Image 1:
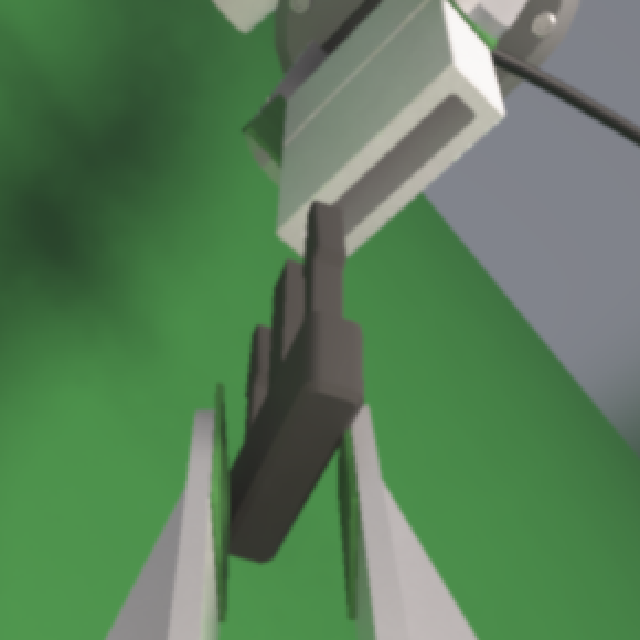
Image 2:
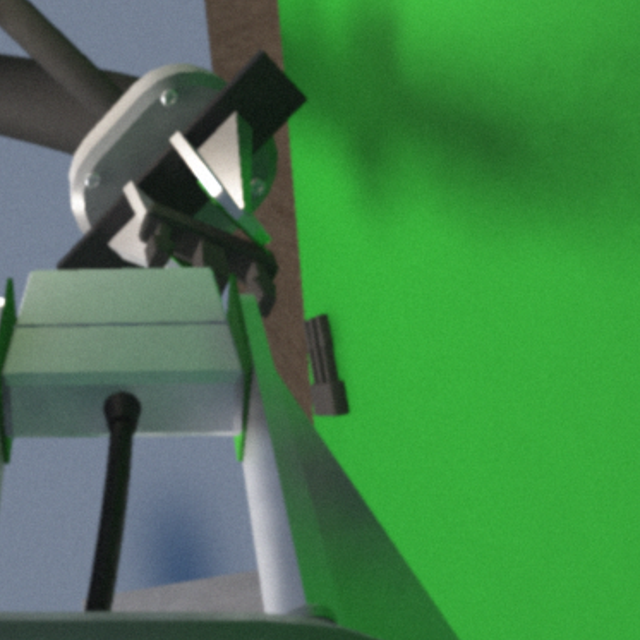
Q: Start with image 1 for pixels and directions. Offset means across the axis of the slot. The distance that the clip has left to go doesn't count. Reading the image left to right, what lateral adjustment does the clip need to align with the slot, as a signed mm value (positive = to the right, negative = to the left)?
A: +13.4 mm
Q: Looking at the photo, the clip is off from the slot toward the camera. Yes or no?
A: No
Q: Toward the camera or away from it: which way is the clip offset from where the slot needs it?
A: Away
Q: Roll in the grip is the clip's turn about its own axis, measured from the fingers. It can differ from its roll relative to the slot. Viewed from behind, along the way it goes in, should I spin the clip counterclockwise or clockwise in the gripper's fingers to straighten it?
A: counterclockwise
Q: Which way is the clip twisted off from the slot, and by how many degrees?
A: Counterclockwise, 23°
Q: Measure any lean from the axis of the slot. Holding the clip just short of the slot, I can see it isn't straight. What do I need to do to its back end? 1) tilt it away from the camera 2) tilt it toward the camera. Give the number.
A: 2
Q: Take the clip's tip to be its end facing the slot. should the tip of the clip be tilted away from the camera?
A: yes
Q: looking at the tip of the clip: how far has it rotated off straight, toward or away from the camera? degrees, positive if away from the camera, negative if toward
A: -6°
